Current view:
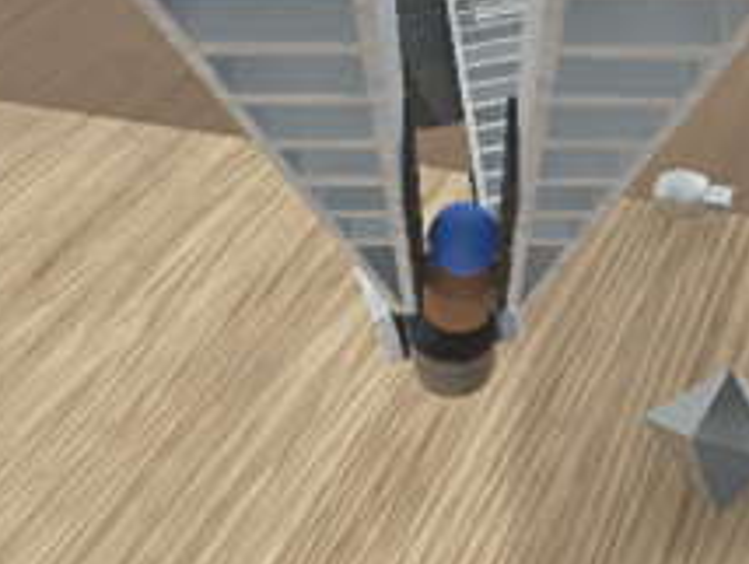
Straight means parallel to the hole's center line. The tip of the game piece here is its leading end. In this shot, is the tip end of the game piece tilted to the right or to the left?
It's tilted to the left.

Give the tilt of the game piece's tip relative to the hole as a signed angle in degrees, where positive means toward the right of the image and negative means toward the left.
-3°

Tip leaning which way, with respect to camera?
Toward the camera.

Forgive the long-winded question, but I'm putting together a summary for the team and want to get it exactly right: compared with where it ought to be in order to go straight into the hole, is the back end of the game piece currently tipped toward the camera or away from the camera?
Away

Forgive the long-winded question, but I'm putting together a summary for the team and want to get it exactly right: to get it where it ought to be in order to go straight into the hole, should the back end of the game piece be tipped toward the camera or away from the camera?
Toward

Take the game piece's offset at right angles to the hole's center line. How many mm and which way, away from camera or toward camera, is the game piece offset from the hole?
1.9 mm away from the camera.

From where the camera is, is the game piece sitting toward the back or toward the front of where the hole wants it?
back

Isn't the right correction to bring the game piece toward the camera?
Yes
